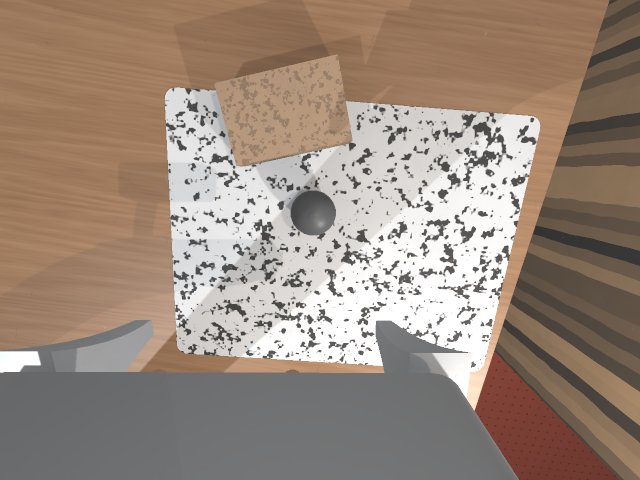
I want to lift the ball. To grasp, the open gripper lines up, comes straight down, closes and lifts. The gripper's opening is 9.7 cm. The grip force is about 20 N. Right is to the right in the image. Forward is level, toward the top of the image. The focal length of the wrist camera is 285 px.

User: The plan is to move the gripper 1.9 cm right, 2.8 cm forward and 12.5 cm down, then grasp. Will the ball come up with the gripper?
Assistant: Yes

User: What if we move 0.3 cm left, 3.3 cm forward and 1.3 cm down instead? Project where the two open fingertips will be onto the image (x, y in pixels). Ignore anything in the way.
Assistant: (153, 246) and (367, 247)

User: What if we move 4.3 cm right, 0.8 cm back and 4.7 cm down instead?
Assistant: (270, 297) and (430, 297)
